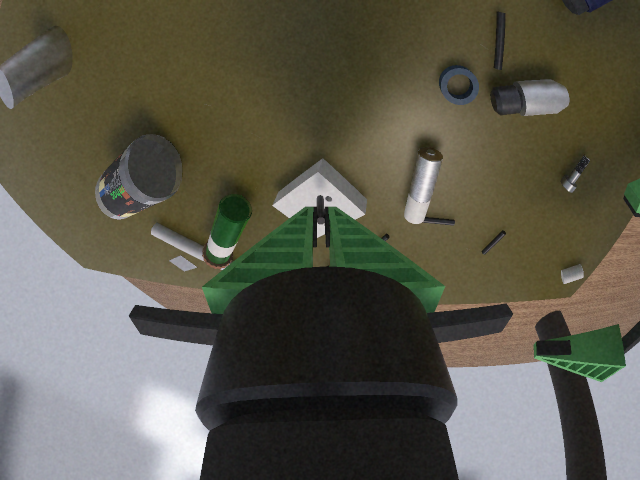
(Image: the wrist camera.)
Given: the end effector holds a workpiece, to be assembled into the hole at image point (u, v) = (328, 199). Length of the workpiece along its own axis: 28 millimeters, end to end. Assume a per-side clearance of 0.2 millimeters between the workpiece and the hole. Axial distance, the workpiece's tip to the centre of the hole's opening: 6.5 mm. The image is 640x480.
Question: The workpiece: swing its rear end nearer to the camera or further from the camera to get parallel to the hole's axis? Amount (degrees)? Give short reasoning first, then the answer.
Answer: If it were straight, the workpiece would be seen about 46° from end-on
It's seen about 23° from end-on
Its rear end leans 46 - 23 = 23° nearer to the camera, so its tip points further from the camera
Final answer: 23 degrees further
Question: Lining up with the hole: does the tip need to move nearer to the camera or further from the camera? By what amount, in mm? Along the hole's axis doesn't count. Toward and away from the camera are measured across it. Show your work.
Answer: Tip at (320, 198), hole at (328, 199)
Gap along the axis ≈ 6.5 mm
Pushed straight in, it lands at (322, 191)
Its miss has a component of 6.1 px nearer to the camera
Scale that way ≈ 1.15 px/mm
Offset = 6.1 / 1.15 = 5.3 mm
Final answer: 5.3 mm further
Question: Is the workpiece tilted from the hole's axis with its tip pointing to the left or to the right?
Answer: Left
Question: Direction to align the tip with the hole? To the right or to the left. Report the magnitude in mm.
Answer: 5.0 mm right
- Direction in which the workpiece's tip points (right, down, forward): [-0.01, -0.54, 0.84]
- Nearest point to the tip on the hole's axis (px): (326, 206)
